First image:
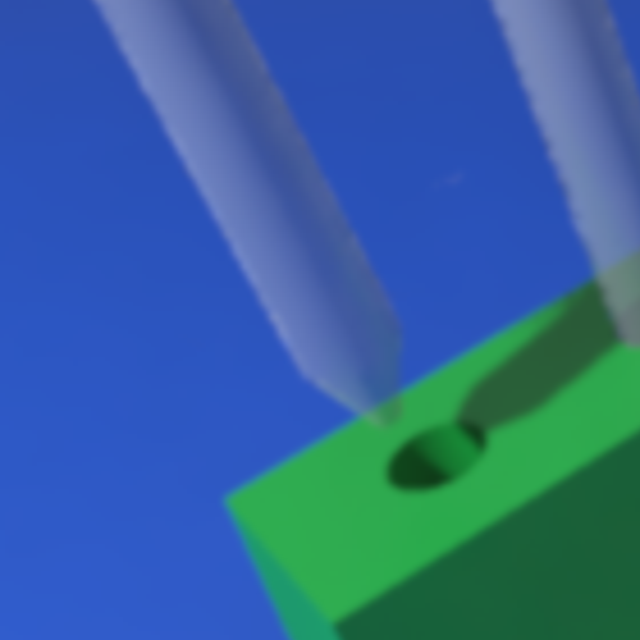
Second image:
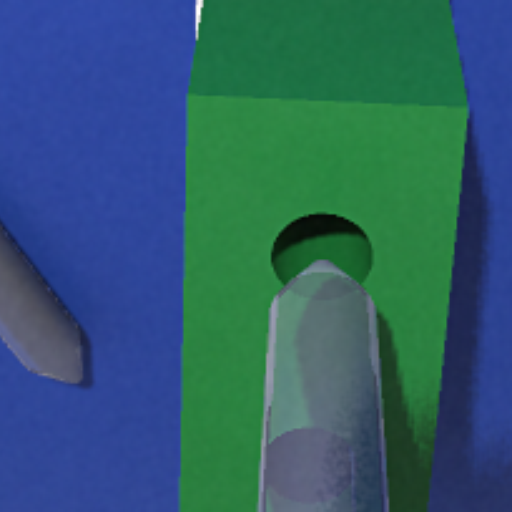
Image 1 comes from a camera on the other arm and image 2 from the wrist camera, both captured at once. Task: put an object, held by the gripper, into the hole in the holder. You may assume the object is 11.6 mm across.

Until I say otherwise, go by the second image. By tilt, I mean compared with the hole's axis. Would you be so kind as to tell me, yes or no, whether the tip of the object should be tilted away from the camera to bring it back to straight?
No
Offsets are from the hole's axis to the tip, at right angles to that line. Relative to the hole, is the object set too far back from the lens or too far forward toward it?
Too far forward toward the lens, 3 mm.
